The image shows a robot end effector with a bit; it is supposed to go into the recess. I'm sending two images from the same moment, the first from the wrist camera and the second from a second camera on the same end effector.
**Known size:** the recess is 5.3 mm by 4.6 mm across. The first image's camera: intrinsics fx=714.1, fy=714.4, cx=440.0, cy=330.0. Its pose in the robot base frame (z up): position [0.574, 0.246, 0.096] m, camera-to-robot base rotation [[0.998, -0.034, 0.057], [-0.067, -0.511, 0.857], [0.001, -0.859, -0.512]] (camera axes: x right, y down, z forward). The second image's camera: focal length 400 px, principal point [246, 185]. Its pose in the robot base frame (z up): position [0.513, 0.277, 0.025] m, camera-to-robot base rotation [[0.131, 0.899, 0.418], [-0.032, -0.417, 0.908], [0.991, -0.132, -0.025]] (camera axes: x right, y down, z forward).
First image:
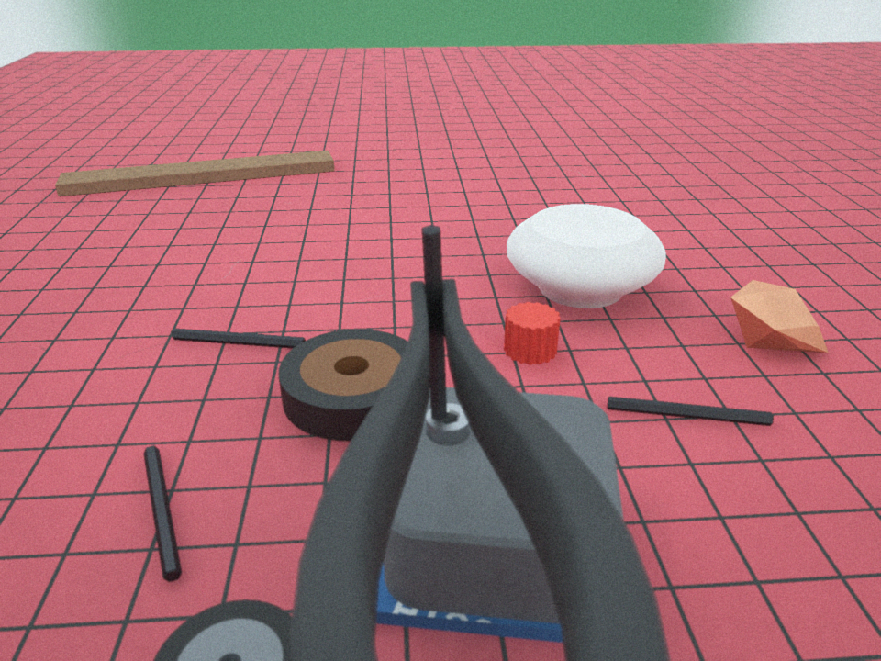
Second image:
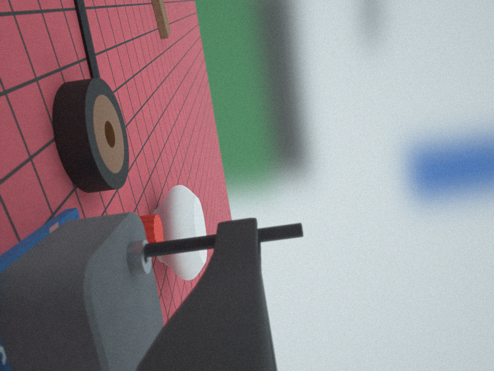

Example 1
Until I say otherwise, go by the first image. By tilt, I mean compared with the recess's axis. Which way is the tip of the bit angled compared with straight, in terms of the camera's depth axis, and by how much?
Away from the camera, 3°
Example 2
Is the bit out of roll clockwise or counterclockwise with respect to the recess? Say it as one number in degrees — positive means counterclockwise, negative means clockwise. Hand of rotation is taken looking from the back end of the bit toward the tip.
11
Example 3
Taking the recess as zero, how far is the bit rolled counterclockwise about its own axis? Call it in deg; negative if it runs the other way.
11
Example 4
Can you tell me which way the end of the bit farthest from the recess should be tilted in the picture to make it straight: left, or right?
Right
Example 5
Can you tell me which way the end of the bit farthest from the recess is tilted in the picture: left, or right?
Left
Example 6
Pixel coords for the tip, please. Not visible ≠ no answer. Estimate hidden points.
[439, 415]
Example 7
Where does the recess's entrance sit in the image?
[448, 416]
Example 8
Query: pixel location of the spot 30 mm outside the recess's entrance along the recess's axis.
[449, 312]
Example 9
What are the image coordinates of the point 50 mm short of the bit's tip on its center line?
[431, 235]
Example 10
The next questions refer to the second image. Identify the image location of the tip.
[145, 250]
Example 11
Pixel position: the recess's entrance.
[146, 256]
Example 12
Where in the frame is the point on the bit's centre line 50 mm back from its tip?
[297, 230]
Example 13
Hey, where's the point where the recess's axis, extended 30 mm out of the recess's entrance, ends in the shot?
[236, 244]
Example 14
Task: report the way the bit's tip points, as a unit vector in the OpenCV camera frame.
[-0.99, 0.14, 0.09]
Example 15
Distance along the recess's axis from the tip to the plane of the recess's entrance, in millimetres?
0.3 mm
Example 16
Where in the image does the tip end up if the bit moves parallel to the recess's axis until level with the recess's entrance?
[145, 250]
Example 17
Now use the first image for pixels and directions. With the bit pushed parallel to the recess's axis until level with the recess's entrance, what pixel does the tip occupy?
[439, 416]
